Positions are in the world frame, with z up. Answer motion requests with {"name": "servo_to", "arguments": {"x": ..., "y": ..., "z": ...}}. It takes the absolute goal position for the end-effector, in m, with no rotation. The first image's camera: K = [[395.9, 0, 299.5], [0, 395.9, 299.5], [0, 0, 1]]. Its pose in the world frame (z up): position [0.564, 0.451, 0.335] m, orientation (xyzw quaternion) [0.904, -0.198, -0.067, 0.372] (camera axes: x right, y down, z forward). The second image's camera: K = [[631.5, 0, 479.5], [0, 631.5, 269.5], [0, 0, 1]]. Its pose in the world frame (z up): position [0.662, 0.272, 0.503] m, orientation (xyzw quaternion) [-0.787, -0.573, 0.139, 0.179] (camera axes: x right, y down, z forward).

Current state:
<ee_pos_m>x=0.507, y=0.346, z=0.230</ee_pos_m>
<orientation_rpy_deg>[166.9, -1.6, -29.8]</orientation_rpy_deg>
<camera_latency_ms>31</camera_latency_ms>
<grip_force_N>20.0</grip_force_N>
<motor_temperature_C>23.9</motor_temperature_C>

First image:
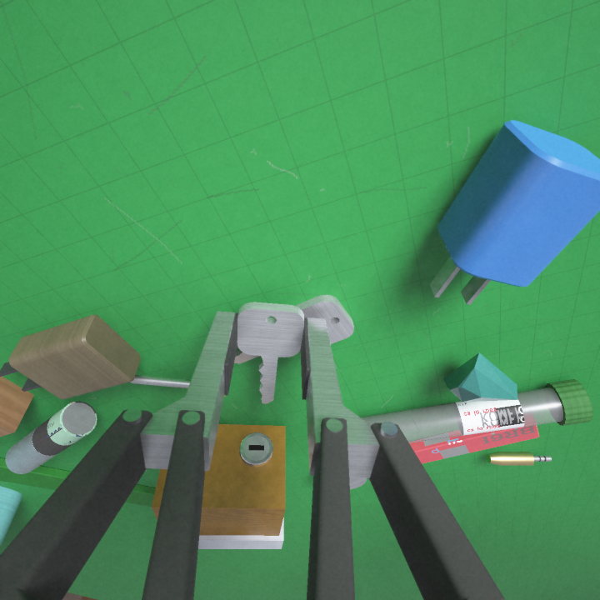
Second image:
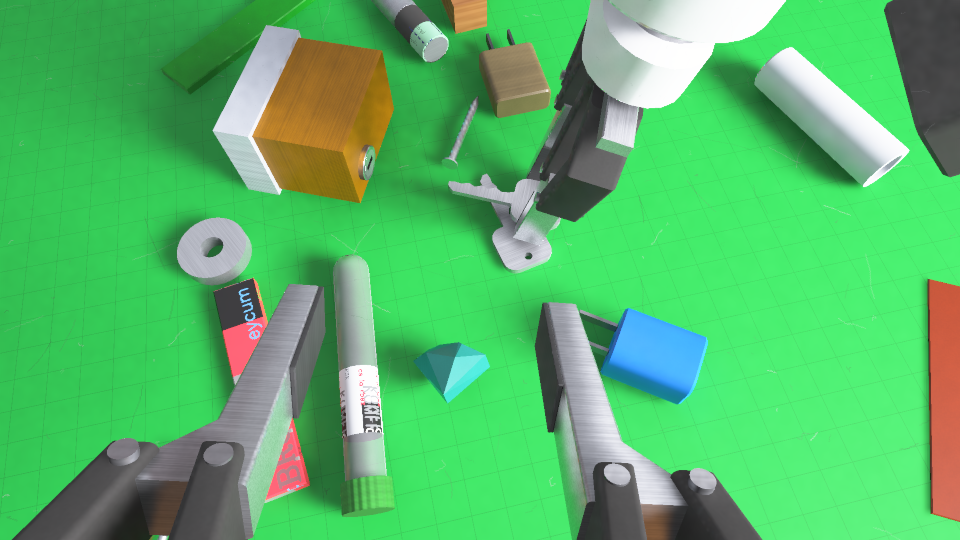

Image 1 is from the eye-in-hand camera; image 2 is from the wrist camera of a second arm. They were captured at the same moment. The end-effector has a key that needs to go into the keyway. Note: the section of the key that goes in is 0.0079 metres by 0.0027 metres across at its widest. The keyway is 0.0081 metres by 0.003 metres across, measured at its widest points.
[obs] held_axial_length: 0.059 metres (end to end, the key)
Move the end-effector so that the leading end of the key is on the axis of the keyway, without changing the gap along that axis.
{"name": "servo_to", "arguments": {"x": 0.505, "y": 0.347, "z": 0.233}}
